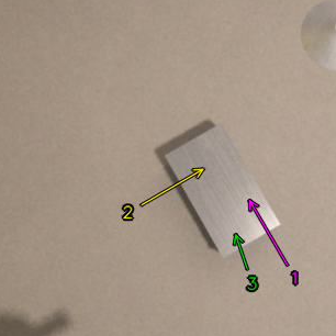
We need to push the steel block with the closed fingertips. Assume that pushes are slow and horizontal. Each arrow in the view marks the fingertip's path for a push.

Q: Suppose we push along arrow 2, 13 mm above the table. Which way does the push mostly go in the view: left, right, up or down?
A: right

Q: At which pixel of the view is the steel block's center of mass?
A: (222, 190)

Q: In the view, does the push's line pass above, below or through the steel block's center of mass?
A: Above it

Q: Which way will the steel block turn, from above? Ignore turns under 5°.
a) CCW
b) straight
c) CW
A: c
